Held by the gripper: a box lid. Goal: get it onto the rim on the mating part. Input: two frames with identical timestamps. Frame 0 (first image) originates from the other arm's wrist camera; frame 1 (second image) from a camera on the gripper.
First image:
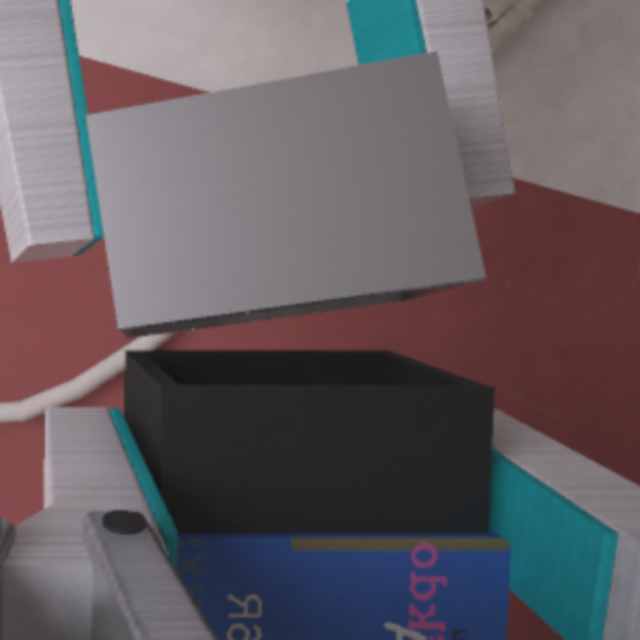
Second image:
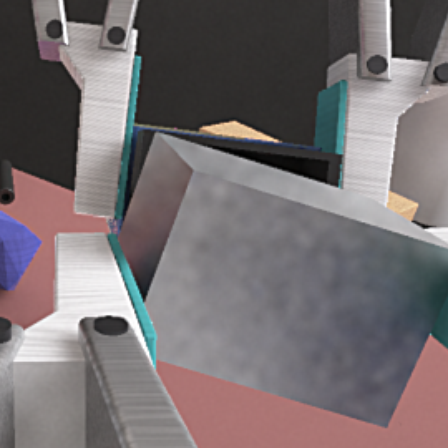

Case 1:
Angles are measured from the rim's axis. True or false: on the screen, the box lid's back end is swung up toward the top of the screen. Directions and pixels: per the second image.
False
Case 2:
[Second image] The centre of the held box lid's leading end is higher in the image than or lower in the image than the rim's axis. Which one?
Lower
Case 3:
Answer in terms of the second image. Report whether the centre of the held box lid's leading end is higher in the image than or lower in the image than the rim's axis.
Lower
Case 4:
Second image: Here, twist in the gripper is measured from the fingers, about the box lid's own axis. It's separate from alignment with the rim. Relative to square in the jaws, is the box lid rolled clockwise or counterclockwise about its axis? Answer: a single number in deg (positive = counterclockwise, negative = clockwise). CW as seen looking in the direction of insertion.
-18.4
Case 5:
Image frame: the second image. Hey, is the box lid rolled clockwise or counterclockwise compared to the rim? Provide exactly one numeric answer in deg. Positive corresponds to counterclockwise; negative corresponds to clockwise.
-10.5
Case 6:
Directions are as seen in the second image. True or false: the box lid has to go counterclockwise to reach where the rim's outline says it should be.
True.
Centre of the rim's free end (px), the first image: (288, 367)
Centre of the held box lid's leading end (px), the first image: (277, 314)
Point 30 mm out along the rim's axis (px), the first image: (294, 159)
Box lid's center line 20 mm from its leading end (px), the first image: (255, 186)
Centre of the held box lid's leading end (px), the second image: (235, 237)
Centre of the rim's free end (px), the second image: (233, 206)
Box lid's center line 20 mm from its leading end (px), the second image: (269, 276)
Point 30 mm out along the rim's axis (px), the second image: (269, 219)
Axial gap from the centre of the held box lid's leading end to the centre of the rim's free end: 7.0 mm
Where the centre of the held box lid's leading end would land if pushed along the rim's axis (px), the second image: (228, 233)
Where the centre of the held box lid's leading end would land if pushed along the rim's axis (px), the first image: (276, 359)
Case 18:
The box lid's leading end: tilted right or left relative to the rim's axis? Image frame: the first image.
Right
